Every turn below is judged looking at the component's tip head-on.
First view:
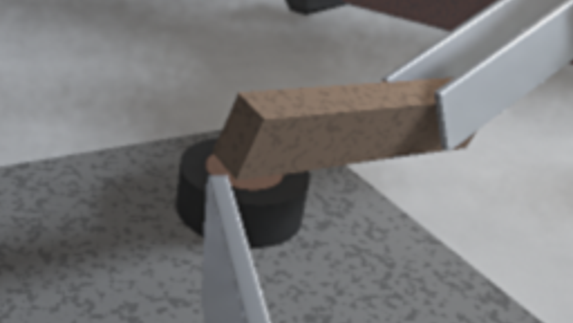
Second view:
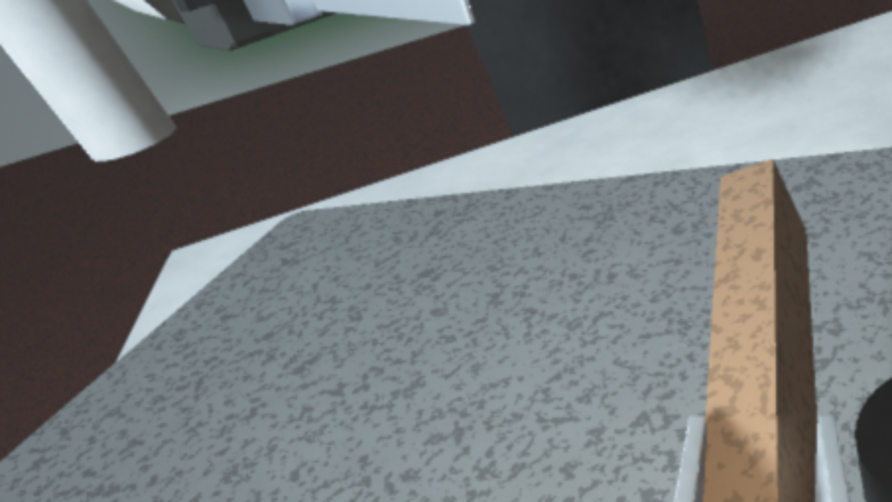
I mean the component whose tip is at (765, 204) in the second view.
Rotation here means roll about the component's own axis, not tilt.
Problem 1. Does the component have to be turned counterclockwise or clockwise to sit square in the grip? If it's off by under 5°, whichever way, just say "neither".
Counterclockwise

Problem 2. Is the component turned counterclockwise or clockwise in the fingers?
Clockwise
